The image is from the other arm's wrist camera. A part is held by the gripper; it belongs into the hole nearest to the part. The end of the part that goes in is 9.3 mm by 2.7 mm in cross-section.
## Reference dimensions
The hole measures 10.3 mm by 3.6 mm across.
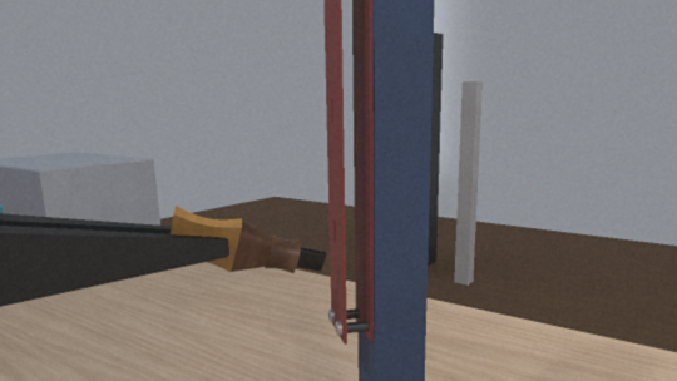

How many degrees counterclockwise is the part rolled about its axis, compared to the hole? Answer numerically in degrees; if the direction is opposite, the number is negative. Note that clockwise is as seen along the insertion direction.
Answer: -18

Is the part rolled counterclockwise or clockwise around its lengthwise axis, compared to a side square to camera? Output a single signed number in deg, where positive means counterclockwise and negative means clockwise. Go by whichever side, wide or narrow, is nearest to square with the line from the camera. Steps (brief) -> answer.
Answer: Across its leading end, its midline runs from (320, 270) to (326, 253)
Square to the camera, that would run from (321, 272) to (325, 251)
So it's rolled about 31° clockwise
Answer: -31

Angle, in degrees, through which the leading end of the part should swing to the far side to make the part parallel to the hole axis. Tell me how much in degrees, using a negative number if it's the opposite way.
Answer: -3

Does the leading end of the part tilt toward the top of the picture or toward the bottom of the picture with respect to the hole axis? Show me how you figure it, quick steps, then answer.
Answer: Leading end at (323, 262)
50 mm back along its center line: (206, 240)
If it were straight, that would be at (204, 271)
The difference has a component of 30.7 px toward the top of the picture
At about 2.43 px/mm, that's 30.7 / 2.43 = 12.6 mm
Its back end leans asin(12.6 / 50) = 15° that way, so its leading end points toward the bottom of the picture
Answer: Down

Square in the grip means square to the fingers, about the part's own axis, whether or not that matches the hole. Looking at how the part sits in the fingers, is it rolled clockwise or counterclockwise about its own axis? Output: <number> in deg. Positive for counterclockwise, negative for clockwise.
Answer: -18

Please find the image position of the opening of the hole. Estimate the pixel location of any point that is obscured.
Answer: (335, 231)

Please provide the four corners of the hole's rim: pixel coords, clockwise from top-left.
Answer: (333, 219), (335, 221), (336, 243), (334, 241)

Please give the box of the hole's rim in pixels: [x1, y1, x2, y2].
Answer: [333, 219, 336, 243]

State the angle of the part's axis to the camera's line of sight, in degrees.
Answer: 77°

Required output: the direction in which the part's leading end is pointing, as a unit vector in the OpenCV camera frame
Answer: [0.94, 0.18, 0.28]

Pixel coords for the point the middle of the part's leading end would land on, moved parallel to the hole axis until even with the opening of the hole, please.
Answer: (340, 260)
